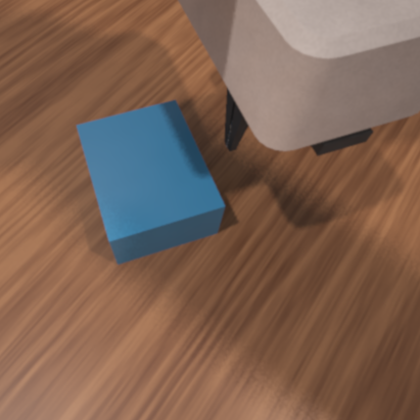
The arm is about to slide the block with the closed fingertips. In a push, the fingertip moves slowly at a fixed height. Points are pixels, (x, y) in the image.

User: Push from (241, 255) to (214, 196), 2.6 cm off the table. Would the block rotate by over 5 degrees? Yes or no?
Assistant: Yes
